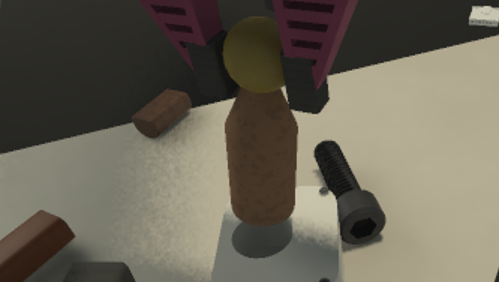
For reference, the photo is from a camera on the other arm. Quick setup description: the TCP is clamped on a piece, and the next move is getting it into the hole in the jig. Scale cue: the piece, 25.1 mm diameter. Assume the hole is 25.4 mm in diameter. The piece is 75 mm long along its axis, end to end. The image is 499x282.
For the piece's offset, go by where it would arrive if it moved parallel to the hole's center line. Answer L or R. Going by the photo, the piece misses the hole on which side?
R

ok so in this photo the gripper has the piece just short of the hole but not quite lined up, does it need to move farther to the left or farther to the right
farther to the left

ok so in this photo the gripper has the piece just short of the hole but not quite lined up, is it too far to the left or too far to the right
too far to the right

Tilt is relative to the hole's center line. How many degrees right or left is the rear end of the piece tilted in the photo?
9.7° right.

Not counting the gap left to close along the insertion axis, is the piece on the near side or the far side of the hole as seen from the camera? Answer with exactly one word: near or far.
far

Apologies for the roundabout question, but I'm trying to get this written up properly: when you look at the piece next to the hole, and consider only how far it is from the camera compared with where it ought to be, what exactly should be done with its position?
Move it closer to the camera
